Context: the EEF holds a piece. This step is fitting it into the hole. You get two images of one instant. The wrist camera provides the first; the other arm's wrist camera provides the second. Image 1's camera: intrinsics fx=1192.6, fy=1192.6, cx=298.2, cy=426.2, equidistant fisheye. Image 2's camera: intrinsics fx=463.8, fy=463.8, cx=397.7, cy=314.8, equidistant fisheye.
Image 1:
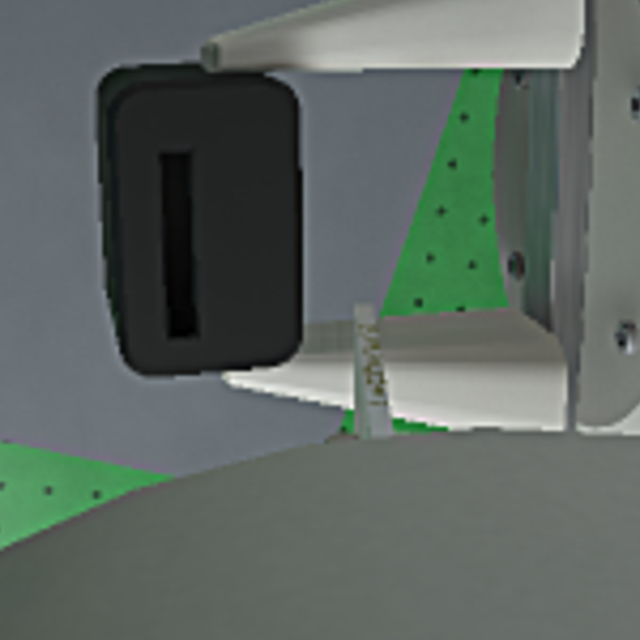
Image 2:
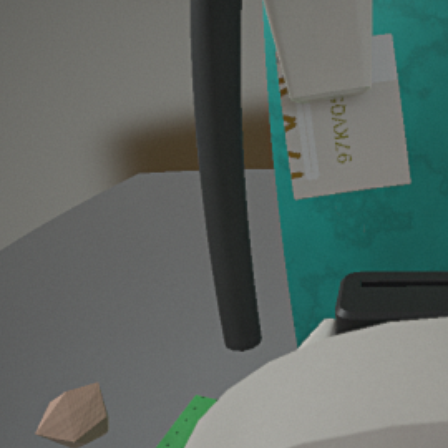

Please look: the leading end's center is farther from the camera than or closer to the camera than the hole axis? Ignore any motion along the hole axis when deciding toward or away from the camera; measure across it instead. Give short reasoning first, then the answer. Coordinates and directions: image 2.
Image 2: leading end at (352, 191), hole at (410, 282)
Image 1: leading end at (362, 398), hole at (179, 246)
Let g be the gap along the axis, d the offset away from image 2's camera, and s the offset to the right in image 2
s ≈ -13.1 mm
In image 2 it looks 18.7 mm out along the axis: 0.91 g + 0.42 d + 0.02 s = 18.7
In image 1 it looks 10.5 mm across the axis (right is positive): -0.91 d + 0.42 s = 10.5
Solving: g = 29.0 mm, d = -17.6 mm
=> closer
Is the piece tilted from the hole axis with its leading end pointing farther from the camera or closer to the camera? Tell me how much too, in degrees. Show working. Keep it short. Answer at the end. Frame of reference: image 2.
If it were straight, the piece would be seen about 77° from end-on
It's seen about 89° from end-on
Its rear end leans 89 - 77 = 12° farther from the camera, so its leading end points closer to the camera
=> 12° closer
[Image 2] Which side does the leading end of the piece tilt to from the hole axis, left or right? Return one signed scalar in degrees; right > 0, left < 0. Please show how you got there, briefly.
Leading end at (352, 191)
10 mm back along its center line: (346, 143)
If it were straight, that would be at (351, 143)
The difference has a component of 5.7 px left
At about 4.95 px/mm, that's 5.7 / 4.95 = 1.2 mm
Its rear end leans asin(1.2 / 10) = 7° that way, so its leading end points right
=> 7
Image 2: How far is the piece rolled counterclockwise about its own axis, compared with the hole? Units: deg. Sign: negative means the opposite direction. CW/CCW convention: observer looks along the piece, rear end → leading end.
1
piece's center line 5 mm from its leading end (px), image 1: (365, 418)
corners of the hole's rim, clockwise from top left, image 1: (160, 152), (189, 150), (196, 336), (169, 338)
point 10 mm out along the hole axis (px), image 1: (188, 263)
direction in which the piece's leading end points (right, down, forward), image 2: [0.12, 0.95, 0.30]
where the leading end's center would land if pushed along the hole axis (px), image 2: (357, 315)
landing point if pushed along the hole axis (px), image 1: (308, 328)
